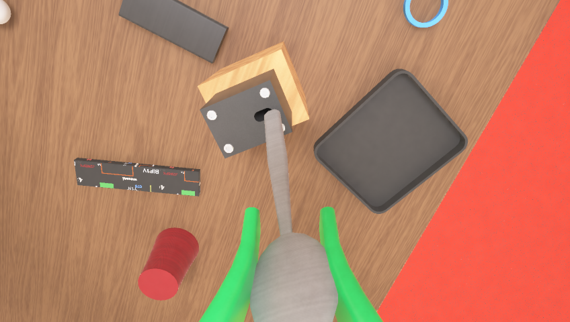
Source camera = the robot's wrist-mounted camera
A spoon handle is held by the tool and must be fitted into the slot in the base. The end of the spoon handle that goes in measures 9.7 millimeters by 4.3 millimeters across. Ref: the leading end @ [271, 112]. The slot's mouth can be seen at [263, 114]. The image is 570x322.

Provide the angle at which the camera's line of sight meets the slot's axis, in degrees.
15
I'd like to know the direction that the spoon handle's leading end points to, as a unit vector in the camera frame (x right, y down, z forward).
[-0.08, -0.56, 0.83]
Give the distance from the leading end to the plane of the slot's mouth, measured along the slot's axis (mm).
0
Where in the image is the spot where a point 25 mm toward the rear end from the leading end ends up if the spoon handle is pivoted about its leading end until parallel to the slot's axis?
[269, 123]
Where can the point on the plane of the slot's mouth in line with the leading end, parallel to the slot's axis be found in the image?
[271, 111]
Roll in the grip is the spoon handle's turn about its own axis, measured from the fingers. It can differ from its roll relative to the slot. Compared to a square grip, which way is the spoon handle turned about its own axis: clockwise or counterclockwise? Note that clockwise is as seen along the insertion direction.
Counterclockwise
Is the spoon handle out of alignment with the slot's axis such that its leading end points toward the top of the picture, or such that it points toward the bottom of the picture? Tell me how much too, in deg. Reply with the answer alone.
11° up
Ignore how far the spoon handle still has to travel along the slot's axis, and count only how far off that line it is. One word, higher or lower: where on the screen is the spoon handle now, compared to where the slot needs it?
higher
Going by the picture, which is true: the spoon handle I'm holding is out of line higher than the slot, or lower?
higher
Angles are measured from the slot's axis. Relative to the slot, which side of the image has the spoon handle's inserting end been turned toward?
Left
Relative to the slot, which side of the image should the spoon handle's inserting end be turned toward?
Right
